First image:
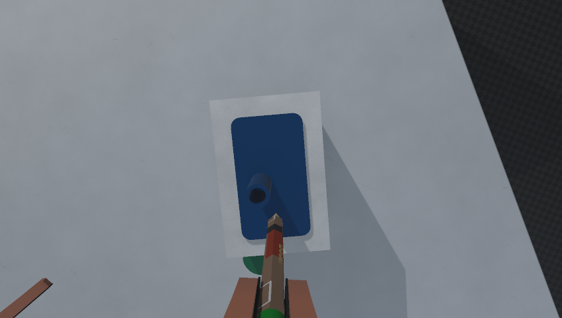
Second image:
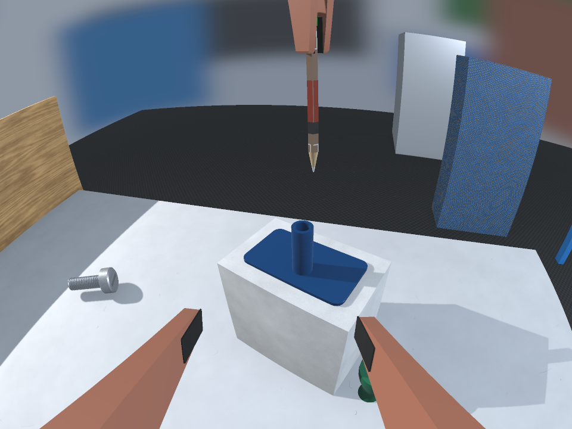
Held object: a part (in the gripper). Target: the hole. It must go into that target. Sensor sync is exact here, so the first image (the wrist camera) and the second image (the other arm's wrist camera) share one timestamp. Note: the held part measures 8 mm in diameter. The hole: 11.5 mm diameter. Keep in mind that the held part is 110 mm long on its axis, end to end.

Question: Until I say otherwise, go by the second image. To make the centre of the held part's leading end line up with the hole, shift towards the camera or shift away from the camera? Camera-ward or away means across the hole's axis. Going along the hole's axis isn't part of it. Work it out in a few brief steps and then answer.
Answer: The second image: leading end at (313, 171), hole at (302, 226)
The first image: leading end at (276, 214), hole at (257, 196)
Let g be the gap along the axis, d the offset away from the second image's camera, and s the offset to the right in the second image
s ≈ 7.9 mm
In the second image it looks 38.6 mm out along the axis: 0.81 g + 0.58 d - 0.01 s = 38.6
In the first image it looks 6.8 mm out along the axis: 0.25 g - 0.77 d + 0.59 s = 6.8
Solving: g = 40.4 mm, d = 10.3 mm
Answer: towards

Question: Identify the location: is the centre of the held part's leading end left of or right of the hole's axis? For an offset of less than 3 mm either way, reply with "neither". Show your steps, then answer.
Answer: Leading end at (313, 171), hole at (302, 226)
Gap along the axis ≈ 40.2 mm
Pushed straight in, it lands at (312, 219)
Its miss has a component of 10.3 px right
Scale that way ≈ 1.31 px/mm
Offset = 10.3 / 1.31 = 7.9 mm
Answer: right
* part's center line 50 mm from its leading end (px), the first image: (274, 249)
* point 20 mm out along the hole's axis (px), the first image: (255, 204)
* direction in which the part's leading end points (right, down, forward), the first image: [0.00, -0.12, 0.99]
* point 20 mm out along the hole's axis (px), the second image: (302, 203)
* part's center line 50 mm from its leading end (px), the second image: (312, 102)
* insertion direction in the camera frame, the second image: [0.03, 0.84, 0.55]
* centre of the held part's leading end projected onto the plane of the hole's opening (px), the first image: (276, 196)
